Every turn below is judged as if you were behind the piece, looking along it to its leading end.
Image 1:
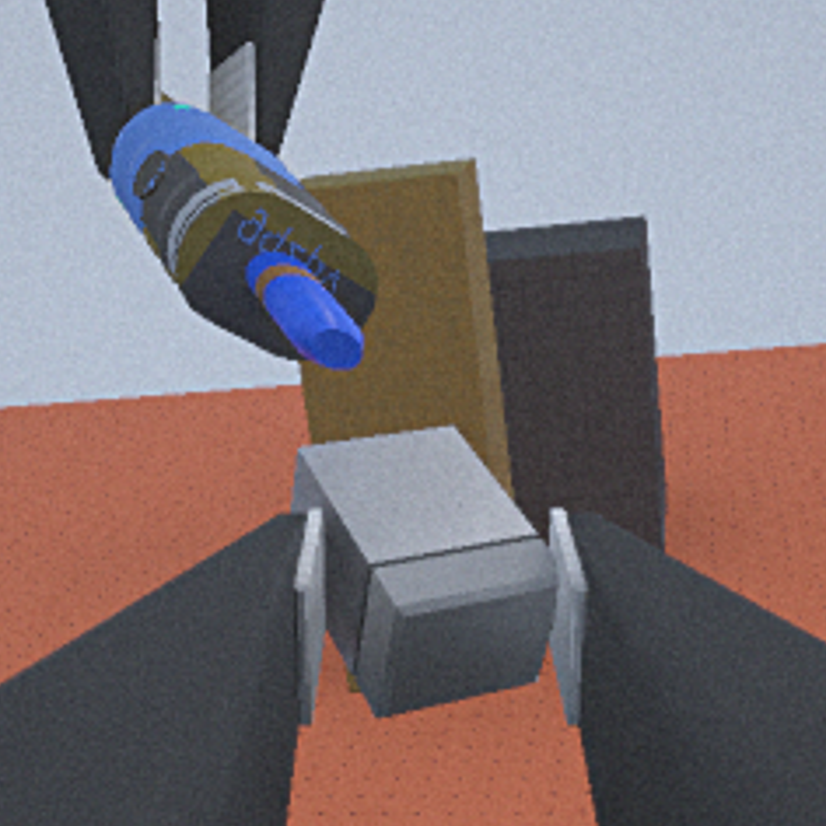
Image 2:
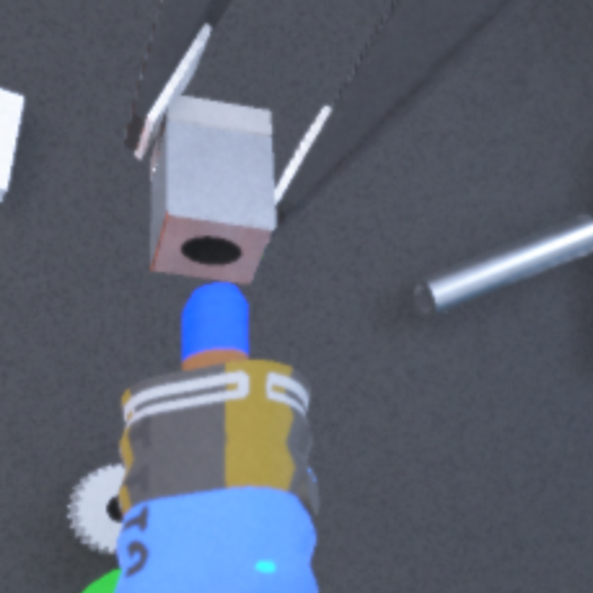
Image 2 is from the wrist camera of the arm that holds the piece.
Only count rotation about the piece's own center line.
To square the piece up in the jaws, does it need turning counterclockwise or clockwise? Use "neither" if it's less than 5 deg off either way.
Clockwise
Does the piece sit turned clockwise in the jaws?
No
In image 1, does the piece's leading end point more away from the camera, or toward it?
Toward
